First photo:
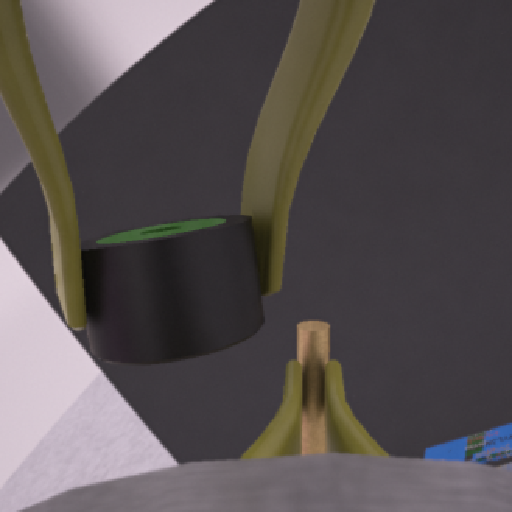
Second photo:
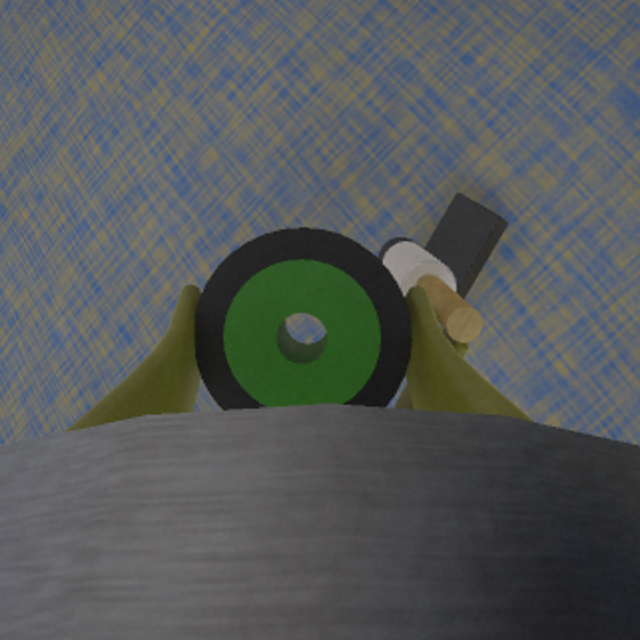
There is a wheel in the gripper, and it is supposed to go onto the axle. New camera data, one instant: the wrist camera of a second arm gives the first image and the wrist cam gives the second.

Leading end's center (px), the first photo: (177, 335)
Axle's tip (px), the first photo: (313, 325)
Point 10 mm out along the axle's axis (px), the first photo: (313, 280)
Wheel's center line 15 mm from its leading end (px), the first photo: (165, 257)
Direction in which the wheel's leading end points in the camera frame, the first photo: [0.10, 0.92, 0.39]
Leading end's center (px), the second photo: (307, 322)
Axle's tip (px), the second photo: (464, 324)
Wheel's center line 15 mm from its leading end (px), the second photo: (303, 333)
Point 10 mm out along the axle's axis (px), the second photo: (477, 337)
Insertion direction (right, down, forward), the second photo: [0.00, -0.21, 0.98]
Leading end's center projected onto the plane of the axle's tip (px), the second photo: (307, 318)
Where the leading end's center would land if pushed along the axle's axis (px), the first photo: (179, 350)

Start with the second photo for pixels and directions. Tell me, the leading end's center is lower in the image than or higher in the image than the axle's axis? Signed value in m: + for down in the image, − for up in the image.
-0.0012

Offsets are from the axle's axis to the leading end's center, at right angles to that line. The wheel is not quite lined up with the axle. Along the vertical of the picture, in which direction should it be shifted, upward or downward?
Downward

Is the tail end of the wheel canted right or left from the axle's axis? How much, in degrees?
3.2 degrees left

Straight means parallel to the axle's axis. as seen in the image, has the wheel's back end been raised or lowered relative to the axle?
it's been raised.

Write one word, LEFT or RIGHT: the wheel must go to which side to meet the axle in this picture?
RIGHT

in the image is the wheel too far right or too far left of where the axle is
too far left

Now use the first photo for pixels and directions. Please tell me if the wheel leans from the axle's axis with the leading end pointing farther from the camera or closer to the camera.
Closer

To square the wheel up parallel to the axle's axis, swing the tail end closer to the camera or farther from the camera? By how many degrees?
3.6 degrees closer
